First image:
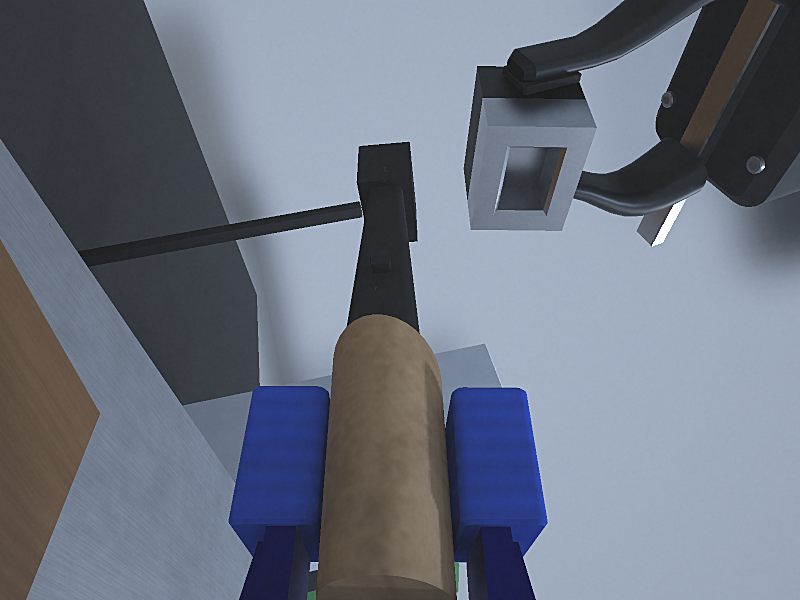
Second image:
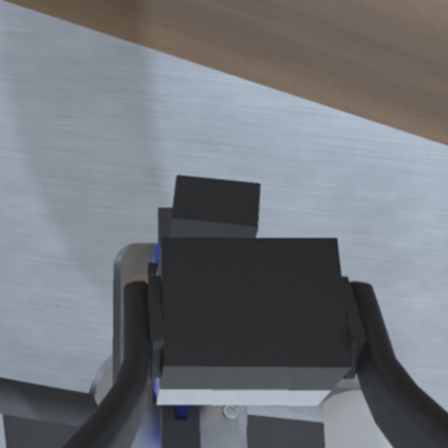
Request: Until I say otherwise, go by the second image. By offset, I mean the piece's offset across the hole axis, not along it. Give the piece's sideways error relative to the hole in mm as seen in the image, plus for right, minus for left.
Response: -11.4 mm

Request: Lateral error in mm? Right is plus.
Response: -11.4 mm

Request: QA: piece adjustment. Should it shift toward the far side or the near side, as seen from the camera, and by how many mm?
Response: Near side, 29.4 mm

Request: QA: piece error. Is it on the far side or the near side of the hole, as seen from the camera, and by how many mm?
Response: Far side, 29.4 mm
